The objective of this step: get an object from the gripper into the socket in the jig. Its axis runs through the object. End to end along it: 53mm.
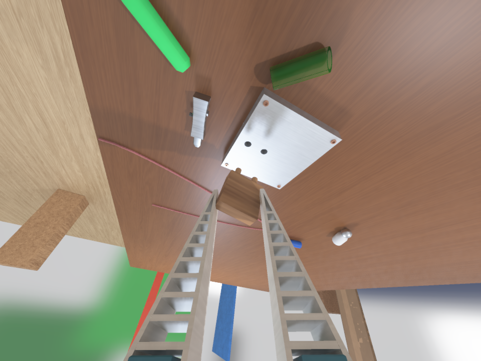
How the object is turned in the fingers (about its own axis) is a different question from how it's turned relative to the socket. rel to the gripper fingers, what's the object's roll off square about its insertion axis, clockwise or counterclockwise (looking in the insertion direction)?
clockwise
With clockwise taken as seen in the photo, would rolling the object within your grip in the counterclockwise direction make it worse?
No
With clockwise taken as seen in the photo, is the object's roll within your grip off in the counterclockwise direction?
No
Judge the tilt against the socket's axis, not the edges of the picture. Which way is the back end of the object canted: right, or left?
It's canted left.
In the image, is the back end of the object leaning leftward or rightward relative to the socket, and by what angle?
Leftward, 6°
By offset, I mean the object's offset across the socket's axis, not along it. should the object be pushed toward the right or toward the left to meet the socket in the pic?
toward the right
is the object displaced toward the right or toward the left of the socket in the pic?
toward the left
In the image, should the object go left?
No
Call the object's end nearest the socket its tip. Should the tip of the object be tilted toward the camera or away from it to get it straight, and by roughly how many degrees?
Toward the camera, 8°
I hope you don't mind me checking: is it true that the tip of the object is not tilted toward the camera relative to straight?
Yes
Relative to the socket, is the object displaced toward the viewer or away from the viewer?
Away from the viewer
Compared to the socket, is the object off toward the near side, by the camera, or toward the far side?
Toward the far side, 16.5 mm.
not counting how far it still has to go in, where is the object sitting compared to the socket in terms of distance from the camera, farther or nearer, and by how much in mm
farther, 16.5 mm
